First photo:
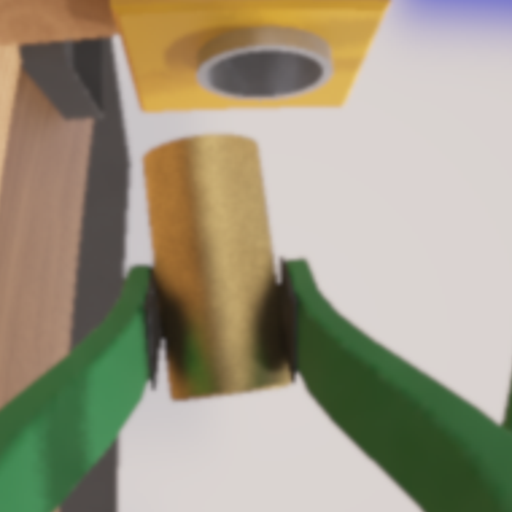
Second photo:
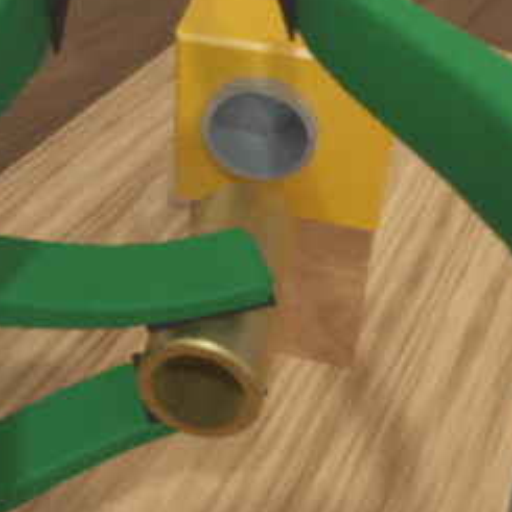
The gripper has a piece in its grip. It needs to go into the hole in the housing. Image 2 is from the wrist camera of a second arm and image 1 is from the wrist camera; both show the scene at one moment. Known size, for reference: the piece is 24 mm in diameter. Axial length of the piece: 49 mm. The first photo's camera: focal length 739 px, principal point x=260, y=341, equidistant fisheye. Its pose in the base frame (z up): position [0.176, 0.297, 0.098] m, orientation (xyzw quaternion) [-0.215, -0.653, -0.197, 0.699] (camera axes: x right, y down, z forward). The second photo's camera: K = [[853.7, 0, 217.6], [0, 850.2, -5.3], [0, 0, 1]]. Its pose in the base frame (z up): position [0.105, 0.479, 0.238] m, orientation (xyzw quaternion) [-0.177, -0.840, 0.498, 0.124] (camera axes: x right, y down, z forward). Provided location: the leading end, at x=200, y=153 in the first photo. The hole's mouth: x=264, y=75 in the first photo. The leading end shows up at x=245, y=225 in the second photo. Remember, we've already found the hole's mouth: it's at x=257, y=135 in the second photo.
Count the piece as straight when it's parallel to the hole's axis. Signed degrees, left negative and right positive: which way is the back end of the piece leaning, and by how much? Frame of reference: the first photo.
+5°
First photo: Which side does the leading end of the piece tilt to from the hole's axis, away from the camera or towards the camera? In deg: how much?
0°
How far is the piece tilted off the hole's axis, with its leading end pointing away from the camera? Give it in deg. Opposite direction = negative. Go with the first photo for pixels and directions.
0
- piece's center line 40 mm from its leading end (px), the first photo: x=225, y=349
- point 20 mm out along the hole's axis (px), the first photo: x=269, y=165
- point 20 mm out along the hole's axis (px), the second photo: x=242, y=188
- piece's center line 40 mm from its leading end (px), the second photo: x=208, y=355
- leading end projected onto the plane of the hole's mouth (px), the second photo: x=258, y=179
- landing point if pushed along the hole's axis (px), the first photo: x=198, y=78
